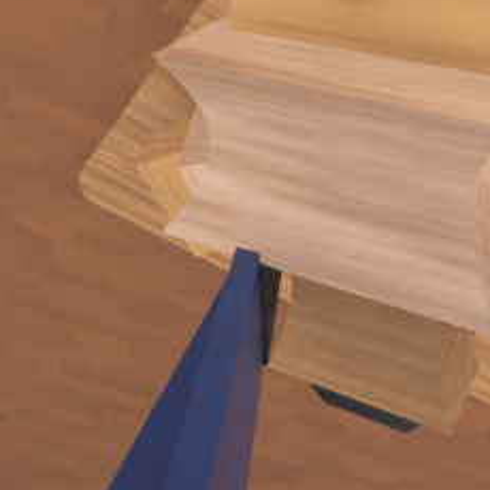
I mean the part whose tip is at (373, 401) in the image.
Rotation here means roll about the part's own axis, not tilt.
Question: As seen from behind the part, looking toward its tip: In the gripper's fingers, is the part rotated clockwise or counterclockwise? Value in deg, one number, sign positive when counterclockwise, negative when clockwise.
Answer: -25
